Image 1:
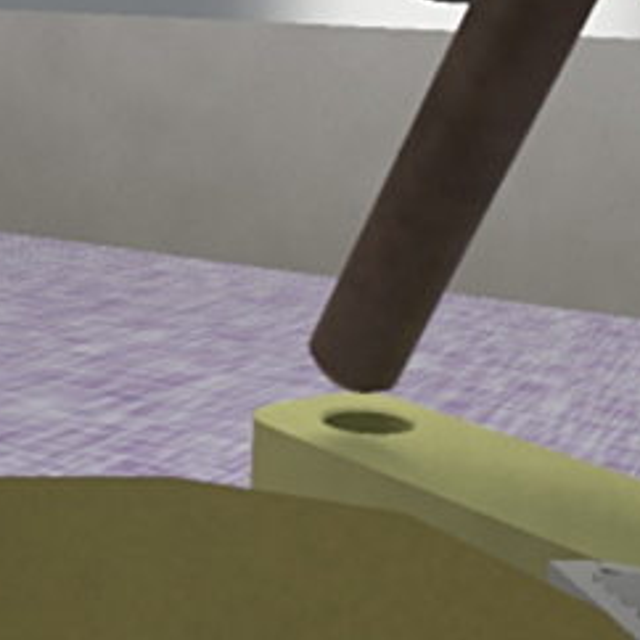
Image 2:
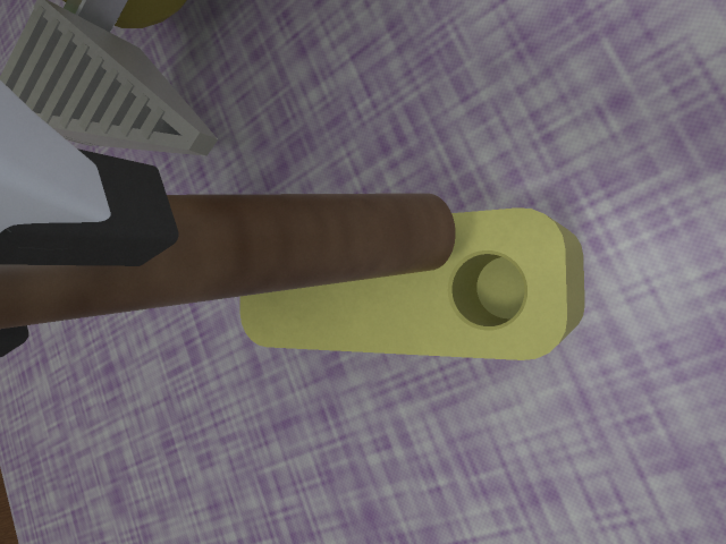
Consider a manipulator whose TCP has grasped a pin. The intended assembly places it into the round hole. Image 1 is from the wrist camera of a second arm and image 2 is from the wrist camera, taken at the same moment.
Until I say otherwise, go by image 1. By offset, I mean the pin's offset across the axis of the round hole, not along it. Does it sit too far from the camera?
No.
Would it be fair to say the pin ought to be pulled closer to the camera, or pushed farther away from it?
pushed
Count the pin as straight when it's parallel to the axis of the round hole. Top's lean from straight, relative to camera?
15° toward the camera.
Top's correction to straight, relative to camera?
15° away from the camera.
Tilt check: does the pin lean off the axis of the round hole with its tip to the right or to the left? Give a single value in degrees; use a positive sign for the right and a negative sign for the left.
-20
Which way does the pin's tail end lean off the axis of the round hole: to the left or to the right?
Right
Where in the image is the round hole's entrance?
(368, 419)
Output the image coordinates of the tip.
(347, 372)
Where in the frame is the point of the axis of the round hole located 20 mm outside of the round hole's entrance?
(378, 283)
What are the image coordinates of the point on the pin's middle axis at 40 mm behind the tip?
(482, 103)
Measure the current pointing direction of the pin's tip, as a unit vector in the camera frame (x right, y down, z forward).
[-0.41, 0.81, 0.43]
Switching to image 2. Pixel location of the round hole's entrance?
(486, 290)
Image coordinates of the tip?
(434, 231)
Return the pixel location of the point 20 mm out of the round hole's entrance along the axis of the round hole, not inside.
(451, 294)
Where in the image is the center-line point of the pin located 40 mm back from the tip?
(205, 248)
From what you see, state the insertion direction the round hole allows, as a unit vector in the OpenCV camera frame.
[0.47, 0.00, 0.88]
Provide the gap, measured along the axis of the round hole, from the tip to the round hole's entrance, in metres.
0.0097 m
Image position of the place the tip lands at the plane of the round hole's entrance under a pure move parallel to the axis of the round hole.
(451, 235)
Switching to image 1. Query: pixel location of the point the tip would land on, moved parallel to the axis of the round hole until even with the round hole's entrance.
(343, 441)
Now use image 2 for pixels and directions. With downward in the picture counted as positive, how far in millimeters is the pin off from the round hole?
-9.8 mm
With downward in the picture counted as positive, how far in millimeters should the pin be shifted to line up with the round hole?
+9.8 mm
